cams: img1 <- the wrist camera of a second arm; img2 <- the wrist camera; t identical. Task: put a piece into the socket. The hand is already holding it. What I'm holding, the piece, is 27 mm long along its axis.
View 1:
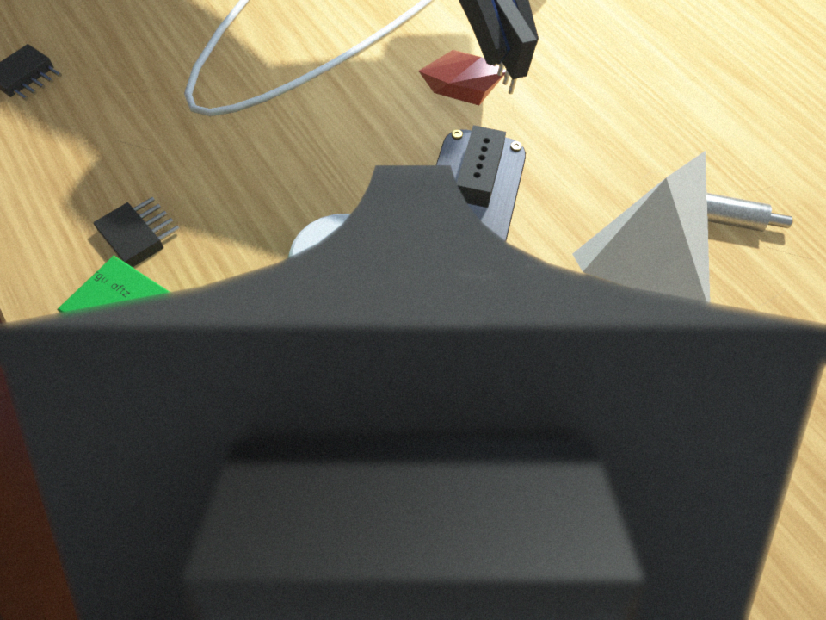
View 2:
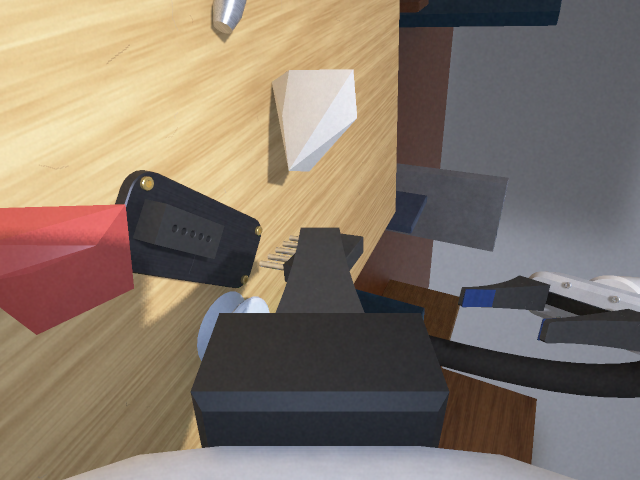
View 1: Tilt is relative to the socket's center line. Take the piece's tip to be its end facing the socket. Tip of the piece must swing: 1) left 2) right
2

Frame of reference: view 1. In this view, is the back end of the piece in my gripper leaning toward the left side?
No

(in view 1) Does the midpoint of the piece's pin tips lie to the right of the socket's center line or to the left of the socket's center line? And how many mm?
2.2 mm right

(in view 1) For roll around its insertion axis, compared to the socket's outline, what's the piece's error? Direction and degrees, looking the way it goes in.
Counterclockwise 36°

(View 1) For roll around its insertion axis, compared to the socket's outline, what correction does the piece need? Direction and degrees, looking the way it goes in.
Clockwise 36°

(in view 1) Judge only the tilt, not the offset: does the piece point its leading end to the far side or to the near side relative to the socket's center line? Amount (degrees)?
1 degree to the far side

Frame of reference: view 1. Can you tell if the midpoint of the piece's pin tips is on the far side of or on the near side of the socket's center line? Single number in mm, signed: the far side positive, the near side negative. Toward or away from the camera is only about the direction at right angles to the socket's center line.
5.8

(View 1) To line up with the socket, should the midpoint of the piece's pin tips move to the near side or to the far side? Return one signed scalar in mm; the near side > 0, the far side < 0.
5.8
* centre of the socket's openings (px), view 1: (481, 157)
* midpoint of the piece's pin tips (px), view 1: (499, 73)
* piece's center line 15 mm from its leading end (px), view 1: (507, 43)
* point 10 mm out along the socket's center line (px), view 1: (484, 141)
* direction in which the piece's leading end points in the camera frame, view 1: [-0.09, 0.47, 0.88]
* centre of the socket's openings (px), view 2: (193, 234)
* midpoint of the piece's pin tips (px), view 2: (276, 249)
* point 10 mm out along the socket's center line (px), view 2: (212, 239)
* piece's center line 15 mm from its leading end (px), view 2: (316, 256)
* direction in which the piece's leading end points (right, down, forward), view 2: [-0.91, -0.13, 0.39]
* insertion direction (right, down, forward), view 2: [-0.89, -0.20, 0.40]
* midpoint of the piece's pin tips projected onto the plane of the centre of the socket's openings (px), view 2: (184, 226)
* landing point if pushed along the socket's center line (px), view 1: (488, 148)

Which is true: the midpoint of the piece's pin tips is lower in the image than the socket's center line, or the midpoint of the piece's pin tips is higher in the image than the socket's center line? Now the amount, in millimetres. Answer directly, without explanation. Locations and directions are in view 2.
1.9 mm higher

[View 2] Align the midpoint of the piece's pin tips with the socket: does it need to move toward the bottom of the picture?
yes

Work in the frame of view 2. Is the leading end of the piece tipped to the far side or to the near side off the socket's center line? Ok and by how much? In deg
1 degree to the near side

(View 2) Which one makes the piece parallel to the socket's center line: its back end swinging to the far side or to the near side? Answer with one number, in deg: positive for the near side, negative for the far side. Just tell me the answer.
1
